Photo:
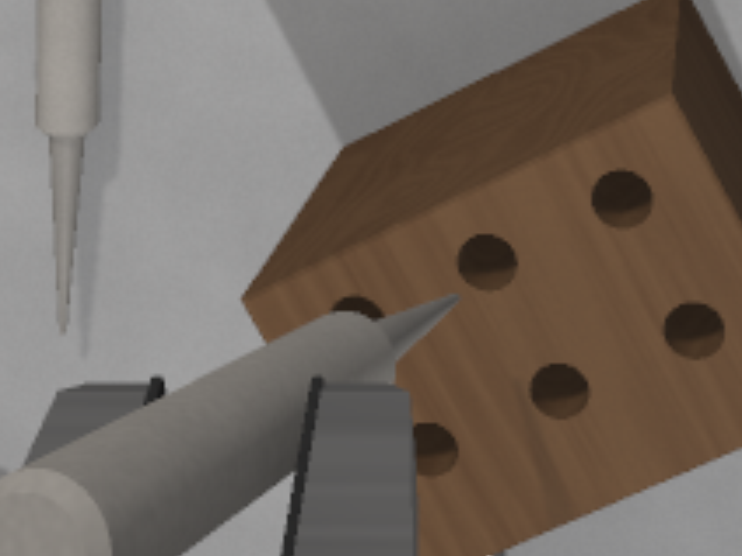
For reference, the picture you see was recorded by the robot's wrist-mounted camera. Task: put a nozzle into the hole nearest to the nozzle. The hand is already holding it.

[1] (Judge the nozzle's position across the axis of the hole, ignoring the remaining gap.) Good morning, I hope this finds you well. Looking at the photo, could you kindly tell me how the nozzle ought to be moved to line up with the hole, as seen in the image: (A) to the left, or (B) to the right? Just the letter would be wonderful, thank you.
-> B
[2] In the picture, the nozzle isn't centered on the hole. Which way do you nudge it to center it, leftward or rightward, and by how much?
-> Rightward, 2 mm
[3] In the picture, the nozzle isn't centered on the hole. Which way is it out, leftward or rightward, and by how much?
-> Leftward, 2 mm
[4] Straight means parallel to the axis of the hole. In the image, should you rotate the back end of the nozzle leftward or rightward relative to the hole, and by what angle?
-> Rightward, 11°
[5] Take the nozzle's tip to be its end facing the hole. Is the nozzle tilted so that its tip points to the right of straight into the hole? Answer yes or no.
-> yes
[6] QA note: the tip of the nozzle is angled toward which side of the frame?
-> Right
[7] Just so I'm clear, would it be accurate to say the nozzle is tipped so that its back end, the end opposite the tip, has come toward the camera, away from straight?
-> Yes
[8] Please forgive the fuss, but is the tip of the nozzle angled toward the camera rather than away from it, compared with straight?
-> No
